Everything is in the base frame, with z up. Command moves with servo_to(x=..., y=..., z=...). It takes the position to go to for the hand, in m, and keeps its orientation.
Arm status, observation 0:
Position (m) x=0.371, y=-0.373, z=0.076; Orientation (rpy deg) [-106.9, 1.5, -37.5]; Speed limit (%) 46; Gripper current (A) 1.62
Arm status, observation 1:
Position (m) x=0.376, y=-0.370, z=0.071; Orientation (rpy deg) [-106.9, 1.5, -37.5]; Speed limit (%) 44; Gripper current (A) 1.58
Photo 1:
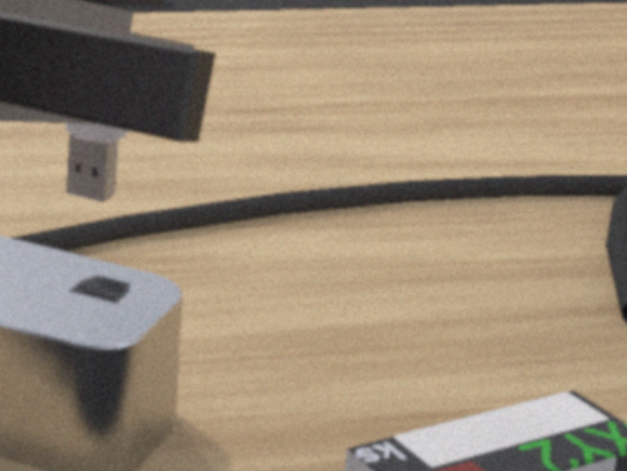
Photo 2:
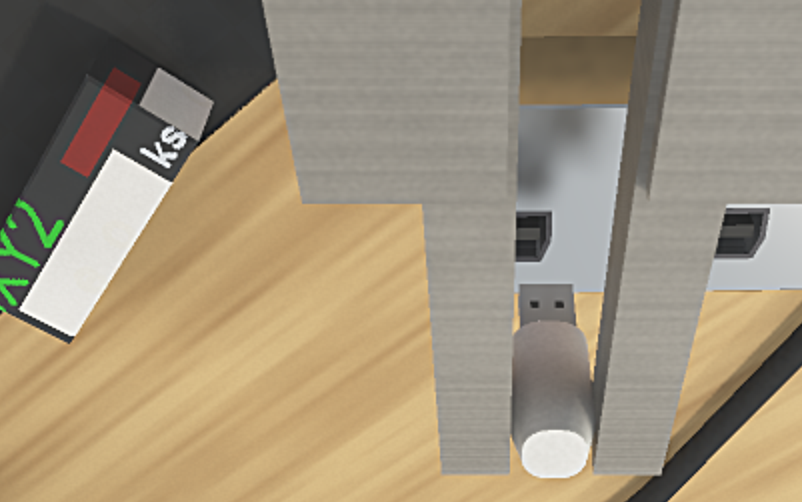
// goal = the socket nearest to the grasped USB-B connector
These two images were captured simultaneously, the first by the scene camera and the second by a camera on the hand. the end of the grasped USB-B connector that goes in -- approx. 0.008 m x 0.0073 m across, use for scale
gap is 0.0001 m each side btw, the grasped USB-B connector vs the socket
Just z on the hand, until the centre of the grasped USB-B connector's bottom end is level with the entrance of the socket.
servo_to(x=0.376, y=-0.370, z=0.052)

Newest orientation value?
[-106.9, 1.5, -37.5]

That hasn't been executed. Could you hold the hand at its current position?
servo_to(x=0.376, y=-0.370, z=0.071)
